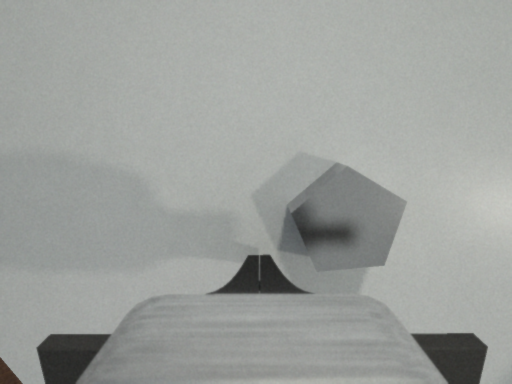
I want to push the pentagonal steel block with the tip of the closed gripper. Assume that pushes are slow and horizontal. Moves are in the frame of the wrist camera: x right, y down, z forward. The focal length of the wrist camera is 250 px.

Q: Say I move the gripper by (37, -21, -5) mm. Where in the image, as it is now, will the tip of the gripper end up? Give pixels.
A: (330, 222)

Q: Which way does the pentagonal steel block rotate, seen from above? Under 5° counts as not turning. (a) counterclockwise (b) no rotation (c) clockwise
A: b

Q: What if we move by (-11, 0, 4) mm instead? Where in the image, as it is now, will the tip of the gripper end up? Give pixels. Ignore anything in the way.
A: (239, 259)
